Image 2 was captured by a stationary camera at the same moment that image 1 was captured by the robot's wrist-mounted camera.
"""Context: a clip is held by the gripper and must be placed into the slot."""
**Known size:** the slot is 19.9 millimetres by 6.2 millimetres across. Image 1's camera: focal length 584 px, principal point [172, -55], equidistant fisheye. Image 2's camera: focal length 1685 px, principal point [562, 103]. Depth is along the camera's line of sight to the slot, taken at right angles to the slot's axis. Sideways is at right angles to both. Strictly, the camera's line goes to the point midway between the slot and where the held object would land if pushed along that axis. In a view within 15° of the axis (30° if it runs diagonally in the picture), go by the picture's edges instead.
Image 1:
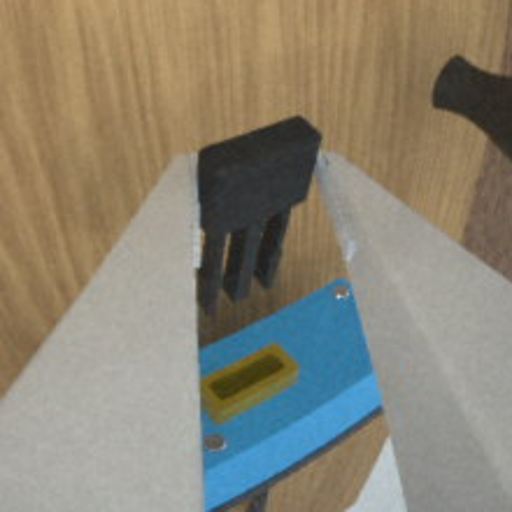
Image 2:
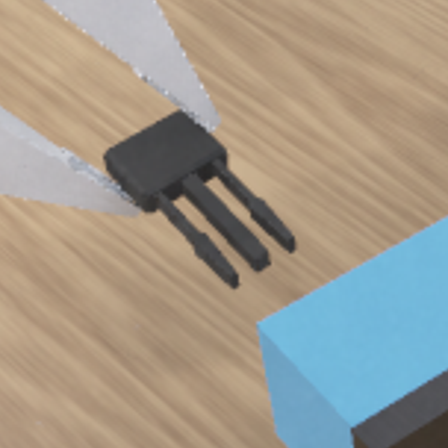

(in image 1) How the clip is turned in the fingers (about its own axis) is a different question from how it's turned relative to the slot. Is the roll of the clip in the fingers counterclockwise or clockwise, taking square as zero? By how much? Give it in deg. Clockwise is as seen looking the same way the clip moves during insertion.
28° counterclockwise
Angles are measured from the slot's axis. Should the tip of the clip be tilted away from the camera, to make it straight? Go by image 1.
No
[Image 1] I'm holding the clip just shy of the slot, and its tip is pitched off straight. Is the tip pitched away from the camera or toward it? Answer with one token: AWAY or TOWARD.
AWAY
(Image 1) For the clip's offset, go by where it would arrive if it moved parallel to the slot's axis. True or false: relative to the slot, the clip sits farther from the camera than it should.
True
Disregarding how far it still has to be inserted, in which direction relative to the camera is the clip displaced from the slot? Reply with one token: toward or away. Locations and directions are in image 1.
away
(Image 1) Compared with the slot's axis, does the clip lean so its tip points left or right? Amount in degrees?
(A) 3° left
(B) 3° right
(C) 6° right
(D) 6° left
A
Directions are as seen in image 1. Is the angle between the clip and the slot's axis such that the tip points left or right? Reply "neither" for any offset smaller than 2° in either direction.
left
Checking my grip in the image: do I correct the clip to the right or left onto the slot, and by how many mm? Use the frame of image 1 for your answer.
Right, 6 mm
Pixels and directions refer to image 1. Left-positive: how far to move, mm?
-6 mm
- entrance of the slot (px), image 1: [247, 376]
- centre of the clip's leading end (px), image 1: [234, 294]
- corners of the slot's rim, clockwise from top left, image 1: [207, 384], [272, 351], [287, 366], [220, 401]
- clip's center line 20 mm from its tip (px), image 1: [245, 240]
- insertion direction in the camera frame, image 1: [-0.02, 0.97, 0.24]
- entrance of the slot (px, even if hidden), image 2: [334, 305]
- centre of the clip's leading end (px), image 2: [264, 263]
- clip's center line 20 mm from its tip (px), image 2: [212, 208]
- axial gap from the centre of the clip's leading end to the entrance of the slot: 27 mm
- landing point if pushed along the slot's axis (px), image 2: [332, 333]
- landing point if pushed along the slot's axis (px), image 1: [225, 359]
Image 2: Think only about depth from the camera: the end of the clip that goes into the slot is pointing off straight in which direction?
Away from the camera
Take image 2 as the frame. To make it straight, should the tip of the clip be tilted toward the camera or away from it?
The tip should be tilted 8° toward the camera.
